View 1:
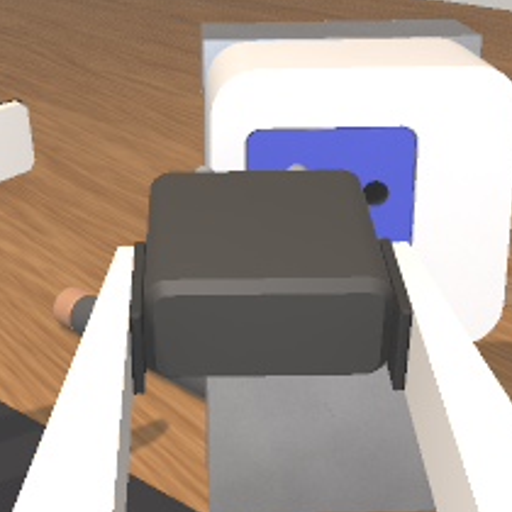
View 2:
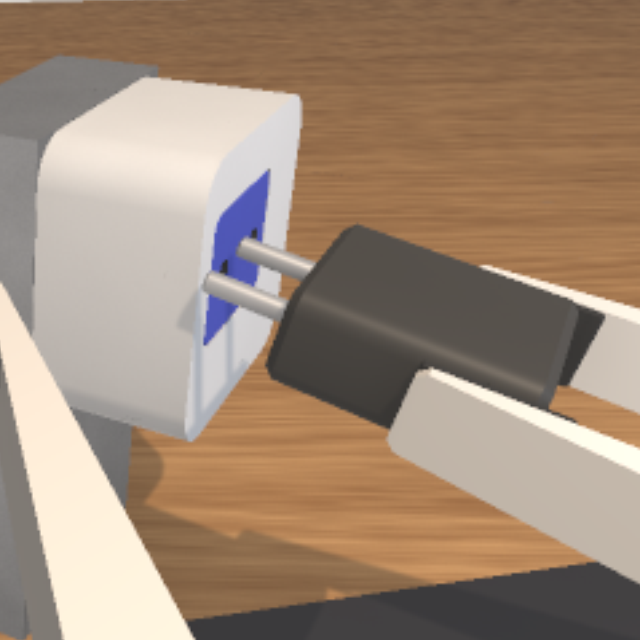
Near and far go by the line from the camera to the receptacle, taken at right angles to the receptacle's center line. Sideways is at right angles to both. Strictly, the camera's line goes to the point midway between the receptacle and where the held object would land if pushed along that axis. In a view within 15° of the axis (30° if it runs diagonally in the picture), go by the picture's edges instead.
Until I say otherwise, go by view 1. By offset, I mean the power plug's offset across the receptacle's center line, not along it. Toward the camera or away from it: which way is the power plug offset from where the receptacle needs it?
Toward
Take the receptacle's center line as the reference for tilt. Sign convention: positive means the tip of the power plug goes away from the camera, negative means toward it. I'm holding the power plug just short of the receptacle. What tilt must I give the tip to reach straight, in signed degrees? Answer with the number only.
10
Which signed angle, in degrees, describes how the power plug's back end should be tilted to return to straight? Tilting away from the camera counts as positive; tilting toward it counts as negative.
-10°
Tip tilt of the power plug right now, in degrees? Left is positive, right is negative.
-4°
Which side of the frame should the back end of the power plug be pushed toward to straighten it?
Right
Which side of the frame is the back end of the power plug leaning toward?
Left
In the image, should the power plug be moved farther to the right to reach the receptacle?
Yes
